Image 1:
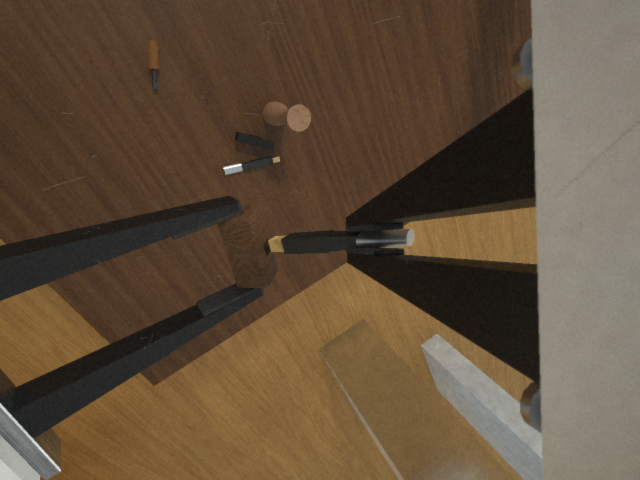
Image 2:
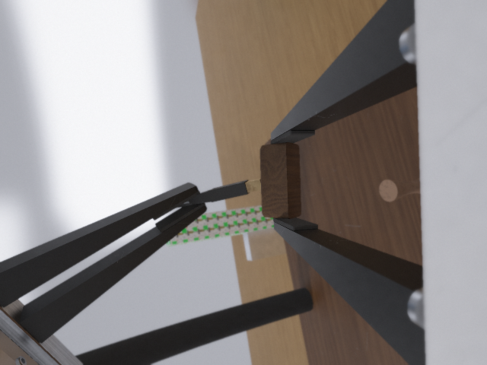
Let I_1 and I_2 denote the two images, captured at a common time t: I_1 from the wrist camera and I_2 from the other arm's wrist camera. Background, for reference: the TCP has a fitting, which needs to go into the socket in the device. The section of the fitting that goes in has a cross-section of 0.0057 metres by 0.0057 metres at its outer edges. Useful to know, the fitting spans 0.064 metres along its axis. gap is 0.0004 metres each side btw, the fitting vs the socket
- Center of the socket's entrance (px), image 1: (267, 247)
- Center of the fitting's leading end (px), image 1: (273, 244)
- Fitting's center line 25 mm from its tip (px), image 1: (319, 241)
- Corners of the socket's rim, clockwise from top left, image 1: (267, 238), (270, 250), (266, 257), (263, 245)
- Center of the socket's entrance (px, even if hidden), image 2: (266, 180)
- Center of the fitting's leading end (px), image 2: (262, 183)
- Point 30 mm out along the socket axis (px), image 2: (223, 181)
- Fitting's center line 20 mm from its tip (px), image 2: (229, 191)
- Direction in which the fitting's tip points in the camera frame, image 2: [0.92, -0.22, -0.32]
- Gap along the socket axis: 3.1 mm
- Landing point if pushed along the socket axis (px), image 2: (267, 183)
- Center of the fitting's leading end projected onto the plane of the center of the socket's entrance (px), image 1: (266, 244)

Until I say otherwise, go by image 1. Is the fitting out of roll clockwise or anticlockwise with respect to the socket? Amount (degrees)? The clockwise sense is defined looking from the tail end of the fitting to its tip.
Unclear from this view: somewhere between 23° clockwise and 10° anticlockwise. I'd look again from closer, or from another side.

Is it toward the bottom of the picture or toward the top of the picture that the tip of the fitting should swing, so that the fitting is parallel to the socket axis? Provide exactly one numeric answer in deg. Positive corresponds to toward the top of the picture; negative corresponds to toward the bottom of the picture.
1

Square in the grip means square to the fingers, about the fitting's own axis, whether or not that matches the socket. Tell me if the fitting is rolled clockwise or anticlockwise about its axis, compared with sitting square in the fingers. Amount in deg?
Unclear from this view: somewhere between 16° anticlockwise and 49° anticlockwise. A closer look or another angle would help.

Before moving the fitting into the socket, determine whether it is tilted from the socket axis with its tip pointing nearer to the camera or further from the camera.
Further

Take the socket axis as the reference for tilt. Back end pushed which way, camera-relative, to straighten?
Away from the camera.

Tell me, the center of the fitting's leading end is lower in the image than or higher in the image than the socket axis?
Higher

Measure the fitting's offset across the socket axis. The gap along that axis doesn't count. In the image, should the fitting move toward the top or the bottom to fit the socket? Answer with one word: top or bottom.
bottom

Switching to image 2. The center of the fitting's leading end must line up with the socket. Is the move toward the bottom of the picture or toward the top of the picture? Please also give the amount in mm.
1.8 mm up

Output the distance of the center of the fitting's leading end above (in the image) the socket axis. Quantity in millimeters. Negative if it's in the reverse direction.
-1.8
